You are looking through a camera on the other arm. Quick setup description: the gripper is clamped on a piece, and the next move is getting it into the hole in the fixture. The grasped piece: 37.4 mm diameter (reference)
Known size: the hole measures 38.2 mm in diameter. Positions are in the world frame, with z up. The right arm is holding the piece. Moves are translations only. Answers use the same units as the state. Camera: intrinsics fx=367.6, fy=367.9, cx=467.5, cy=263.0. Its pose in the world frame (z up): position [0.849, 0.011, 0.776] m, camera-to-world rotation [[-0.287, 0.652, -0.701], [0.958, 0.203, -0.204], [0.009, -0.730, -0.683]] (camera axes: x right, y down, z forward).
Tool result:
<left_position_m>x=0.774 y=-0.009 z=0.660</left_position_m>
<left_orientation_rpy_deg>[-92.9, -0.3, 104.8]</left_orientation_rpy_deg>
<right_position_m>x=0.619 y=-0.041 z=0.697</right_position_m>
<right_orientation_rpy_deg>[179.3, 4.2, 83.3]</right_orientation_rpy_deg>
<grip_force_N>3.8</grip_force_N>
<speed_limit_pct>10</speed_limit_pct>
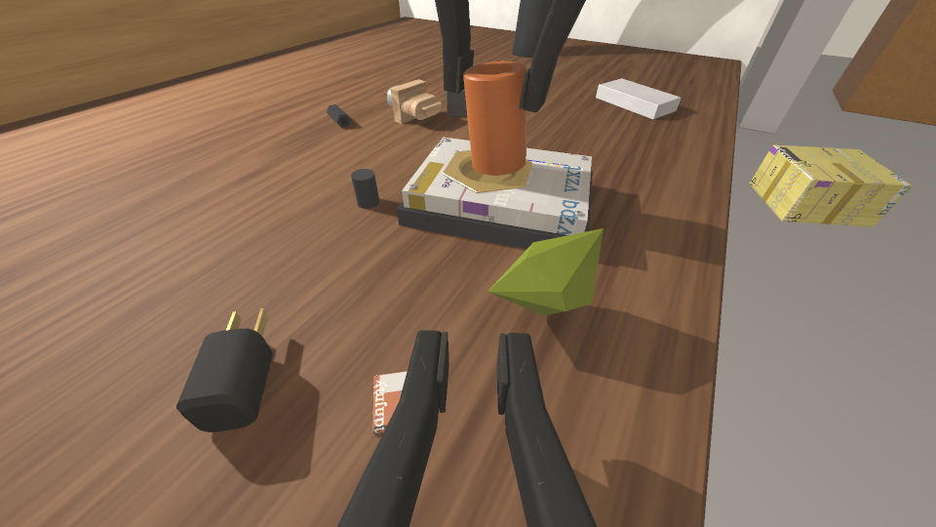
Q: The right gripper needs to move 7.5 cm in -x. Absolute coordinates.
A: x=0.544 y=-0.041 z=0.697
